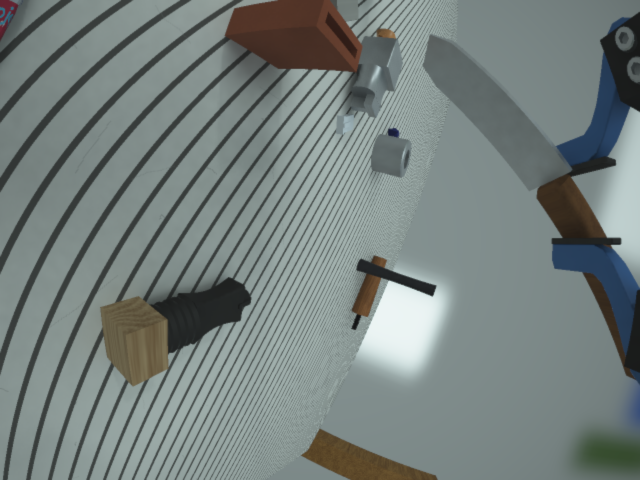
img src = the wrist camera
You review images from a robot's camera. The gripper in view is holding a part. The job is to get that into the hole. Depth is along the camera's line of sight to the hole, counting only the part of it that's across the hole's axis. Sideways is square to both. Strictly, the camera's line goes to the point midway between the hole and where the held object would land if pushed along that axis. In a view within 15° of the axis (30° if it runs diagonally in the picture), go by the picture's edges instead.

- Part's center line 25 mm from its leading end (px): [483, 102]

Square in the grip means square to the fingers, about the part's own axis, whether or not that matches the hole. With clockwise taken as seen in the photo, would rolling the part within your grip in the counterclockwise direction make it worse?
No

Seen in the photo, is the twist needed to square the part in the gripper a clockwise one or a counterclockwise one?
It's a counterclockwise twist.

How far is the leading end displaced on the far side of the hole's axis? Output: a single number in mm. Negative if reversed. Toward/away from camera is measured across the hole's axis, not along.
4.2

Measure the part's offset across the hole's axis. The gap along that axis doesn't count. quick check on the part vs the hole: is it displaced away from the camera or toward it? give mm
away from the camera, 4.2 mm
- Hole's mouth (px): [343, 37]
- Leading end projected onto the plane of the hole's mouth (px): [348, 43]
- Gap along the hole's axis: 28.1 mm
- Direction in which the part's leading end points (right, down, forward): [-0.61, -0.78, 0.16]

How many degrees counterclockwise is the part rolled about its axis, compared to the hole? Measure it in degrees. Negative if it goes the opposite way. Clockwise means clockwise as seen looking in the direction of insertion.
-18

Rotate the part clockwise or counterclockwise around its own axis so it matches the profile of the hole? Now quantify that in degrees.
Counterclockwise, 18°
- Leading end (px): [426, 51]
